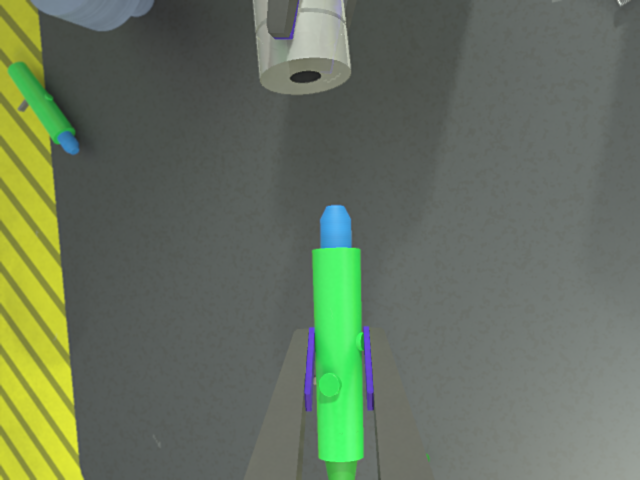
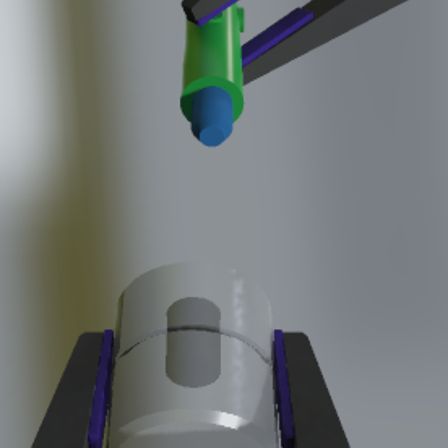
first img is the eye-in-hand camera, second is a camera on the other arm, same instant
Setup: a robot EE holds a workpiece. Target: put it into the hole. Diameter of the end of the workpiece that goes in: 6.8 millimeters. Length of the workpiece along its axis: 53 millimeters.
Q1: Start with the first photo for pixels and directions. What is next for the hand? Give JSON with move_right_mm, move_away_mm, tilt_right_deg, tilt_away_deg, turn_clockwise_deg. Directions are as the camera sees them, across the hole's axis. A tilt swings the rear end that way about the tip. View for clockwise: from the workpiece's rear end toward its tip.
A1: {"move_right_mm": -3.8, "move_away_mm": 4.3, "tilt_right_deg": 4, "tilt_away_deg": -1, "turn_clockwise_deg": 0}
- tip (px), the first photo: (335, 206)
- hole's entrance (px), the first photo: (305, 77)
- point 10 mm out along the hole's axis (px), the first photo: (309, 118)
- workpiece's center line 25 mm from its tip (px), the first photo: (337, 321)
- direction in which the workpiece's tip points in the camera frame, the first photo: [-0.02, -0.99, 0.11]
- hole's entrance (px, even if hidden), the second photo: (193, 315)
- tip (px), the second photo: (211, 137)
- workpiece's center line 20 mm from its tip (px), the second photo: (212, 70)
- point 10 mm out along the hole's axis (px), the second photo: (194, 262)
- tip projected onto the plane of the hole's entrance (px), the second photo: (212, 290)
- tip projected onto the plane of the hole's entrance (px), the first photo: (321, 68)
